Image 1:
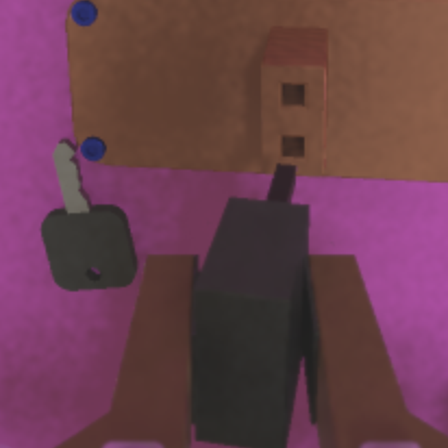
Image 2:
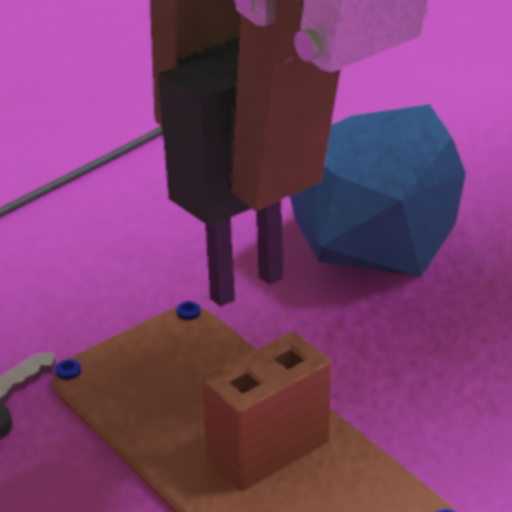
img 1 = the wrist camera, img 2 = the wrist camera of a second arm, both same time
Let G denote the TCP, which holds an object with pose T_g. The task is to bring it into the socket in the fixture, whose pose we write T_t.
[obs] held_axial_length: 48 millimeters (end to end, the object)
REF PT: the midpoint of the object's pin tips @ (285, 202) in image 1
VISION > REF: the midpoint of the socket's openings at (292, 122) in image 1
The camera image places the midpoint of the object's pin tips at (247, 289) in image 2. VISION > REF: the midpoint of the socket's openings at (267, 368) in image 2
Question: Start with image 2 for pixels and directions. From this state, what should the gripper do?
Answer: Swing the object's rear end 3.8° toward the camera, pivoting on its tip. Move the object 3.8 mm right and 3.1 mm away from the camera. Then slide it straight in.
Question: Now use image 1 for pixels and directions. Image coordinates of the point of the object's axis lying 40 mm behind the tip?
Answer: (249, 338)
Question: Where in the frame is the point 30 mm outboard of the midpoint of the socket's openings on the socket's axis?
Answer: (282, 196)
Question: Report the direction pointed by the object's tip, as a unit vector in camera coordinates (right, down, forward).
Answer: [0.20, -0.27, 0.94]
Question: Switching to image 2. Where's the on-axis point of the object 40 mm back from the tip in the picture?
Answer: (238, 103)
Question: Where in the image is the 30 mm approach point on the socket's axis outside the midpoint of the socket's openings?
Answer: (265, 253)
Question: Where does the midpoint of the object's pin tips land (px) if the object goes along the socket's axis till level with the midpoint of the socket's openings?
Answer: (249, 378)
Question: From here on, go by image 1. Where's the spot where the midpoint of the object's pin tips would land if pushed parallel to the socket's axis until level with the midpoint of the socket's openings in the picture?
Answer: (293, 143)
